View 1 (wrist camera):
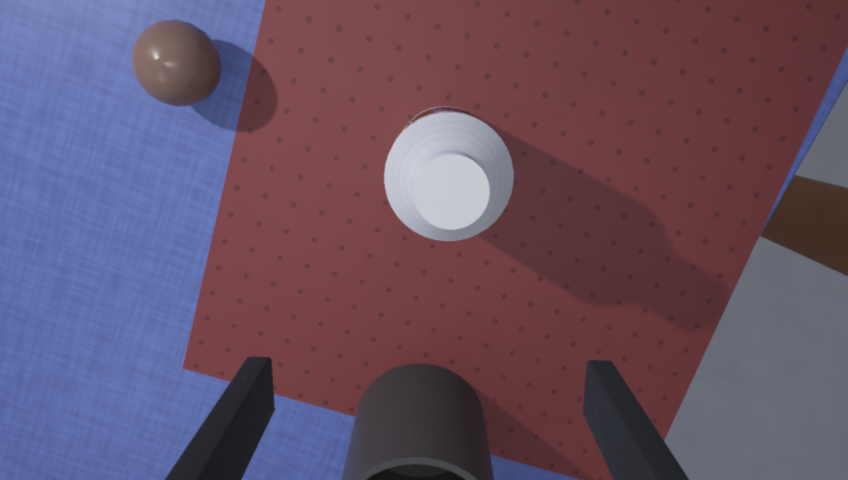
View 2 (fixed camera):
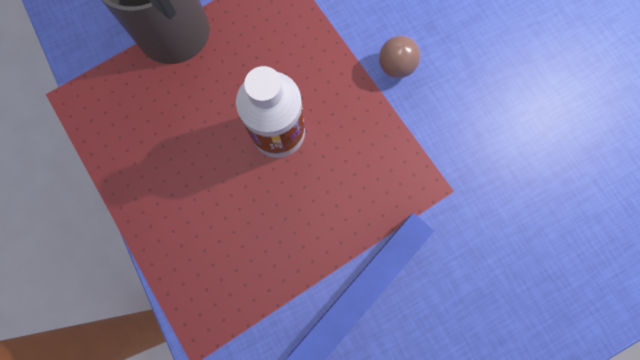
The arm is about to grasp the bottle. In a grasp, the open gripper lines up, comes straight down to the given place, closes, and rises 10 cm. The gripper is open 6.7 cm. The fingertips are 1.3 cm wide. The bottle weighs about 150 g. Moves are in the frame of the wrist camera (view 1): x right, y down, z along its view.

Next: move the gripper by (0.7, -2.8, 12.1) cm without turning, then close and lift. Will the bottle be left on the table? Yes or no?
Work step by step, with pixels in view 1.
Open fingertips: (362, 246) and (522, 248)
Their height above the table: 8.7 cm
Way in: clear.
Between the pads: nothing. They close 0.2 cm to the side of it.
Answer: Yes

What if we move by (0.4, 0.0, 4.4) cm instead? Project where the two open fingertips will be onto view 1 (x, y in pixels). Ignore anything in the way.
(327, 346) and (558, 348)

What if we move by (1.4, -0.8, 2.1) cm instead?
(350, 328) and (616, 331)

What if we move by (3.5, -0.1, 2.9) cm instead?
(433, 351) and (686, 354)
